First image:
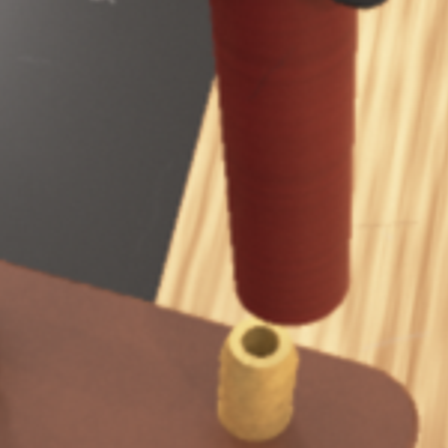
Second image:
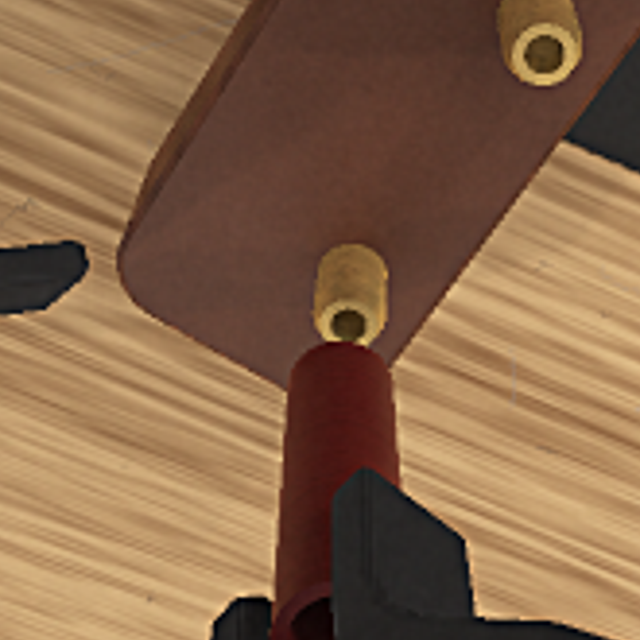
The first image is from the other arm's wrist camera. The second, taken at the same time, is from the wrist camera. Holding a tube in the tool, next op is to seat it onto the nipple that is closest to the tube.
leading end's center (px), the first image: [292, 282]
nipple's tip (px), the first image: [260, 341]
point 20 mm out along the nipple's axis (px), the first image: [272, 211]
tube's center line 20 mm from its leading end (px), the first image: [287, 131]
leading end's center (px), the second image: [340, 388]
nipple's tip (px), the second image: [348, 325]
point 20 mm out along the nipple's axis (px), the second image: [342, 416]
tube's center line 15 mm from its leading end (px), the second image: [340, 451]
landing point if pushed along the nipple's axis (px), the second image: [343, 345]
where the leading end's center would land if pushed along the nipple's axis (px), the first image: [284, 341]

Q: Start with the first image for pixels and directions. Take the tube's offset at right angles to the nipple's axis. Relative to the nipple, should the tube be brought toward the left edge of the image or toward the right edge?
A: It should be brought toward the left edge.

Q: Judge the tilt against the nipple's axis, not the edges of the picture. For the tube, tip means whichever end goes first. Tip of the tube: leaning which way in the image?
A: Right

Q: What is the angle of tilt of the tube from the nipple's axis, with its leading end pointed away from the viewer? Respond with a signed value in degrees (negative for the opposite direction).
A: -0.3
